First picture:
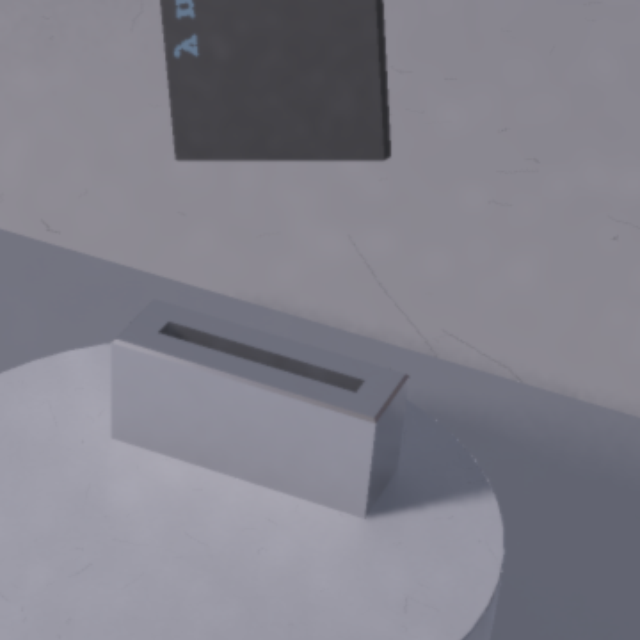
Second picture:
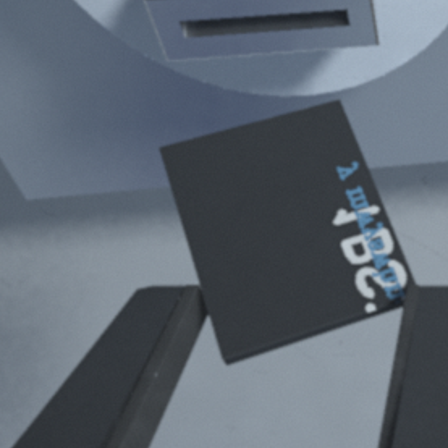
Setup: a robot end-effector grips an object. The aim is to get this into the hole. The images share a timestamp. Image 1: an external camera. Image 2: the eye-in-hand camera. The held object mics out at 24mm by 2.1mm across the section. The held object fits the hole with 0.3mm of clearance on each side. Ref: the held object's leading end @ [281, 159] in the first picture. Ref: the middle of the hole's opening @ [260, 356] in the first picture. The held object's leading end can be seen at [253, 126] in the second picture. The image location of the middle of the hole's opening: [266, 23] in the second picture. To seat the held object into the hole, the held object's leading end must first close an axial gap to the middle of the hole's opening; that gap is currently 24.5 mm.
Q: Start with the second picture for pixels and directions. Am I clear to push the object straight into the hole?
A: Not yet. Tilt the object's back end 18.4° left and 9.5° closer to the camera, pivoting on its leading end. Move the object 0.6 mm right and 0.7 mm closer to the camera. Then slide it straight in.
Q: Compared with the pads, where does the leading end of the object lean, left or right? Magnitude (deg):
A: 23.1° left
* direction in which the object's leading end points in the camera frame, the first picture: [0.06, 0.92, 0.39]
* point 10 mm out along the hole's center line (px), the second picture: [263, 61]
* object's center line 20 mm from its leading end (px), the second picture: [296, 248]
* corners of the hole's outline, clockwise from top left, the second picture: [179, 21], [347, 9], [350, 25], [185, 38]
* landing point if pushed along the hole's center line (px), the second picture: [262, 26]
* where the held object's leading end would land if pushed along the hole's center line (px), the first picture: [268, 356]
